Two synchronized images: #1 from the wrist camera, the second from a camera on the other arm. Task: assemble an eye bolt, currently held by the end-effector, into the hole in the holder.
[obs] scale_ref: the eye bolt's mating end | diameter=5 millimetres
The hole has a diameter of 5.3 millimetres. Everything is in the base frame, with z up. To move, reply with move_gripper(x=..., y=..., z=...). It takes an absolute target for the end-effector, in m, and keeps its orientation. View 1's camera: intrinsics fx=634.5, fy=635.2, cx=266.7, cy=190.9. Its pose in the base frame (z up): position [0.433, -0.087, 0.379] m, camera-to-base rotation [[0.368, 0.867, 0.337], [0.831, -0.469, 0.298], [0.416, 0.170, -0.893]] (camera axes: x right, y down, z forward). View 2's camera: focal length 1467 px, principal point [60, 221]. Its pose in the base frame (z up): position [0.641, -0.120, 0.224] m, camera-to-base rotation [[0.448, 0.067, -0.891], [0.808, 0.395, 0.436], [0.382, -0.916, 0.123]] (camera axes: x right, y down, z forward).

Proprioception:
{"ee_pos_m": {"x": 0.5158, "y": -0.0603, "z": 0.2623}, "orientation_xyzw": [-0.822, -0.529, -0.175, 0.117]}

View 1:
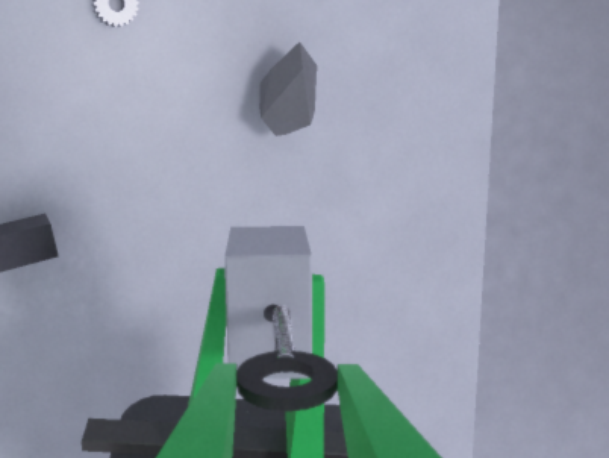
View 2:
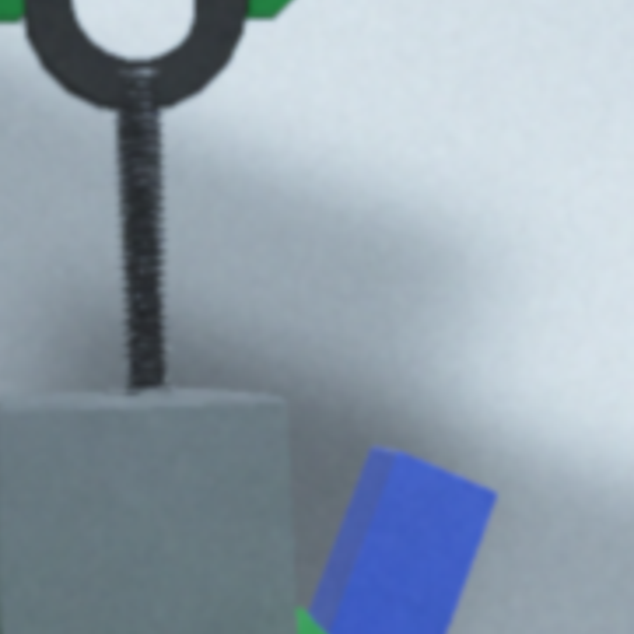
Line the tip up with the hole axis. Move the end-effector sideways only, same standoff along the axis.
move_gripper(x=0.5151, y=-0.0624, z=0.2613)
